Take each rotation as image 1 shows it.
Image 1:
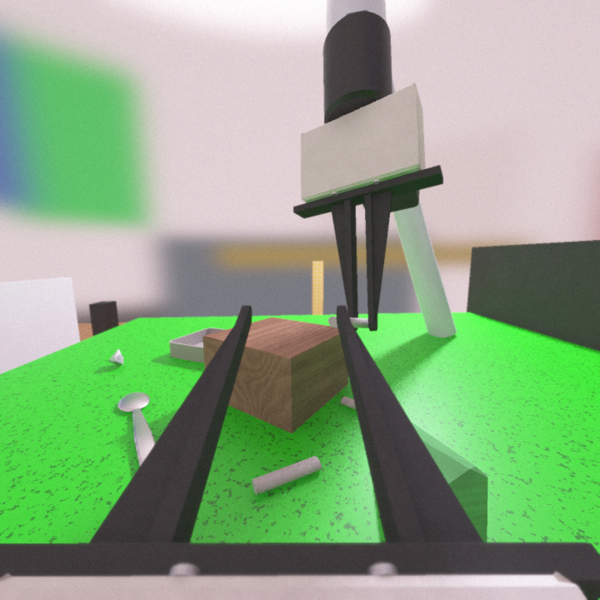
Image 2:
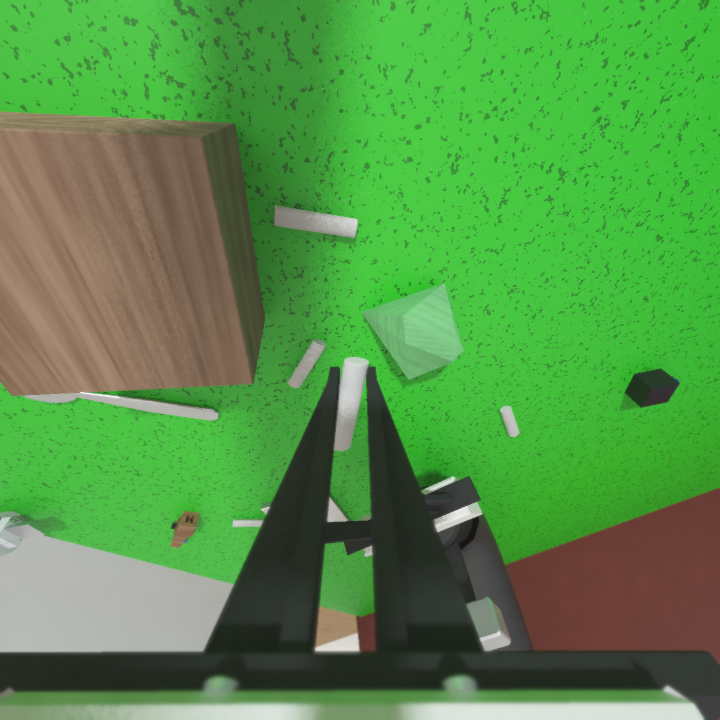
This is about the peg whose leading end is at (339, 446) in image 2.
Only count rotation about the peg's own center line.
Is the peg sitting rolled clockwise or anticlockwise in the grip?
Clockwise
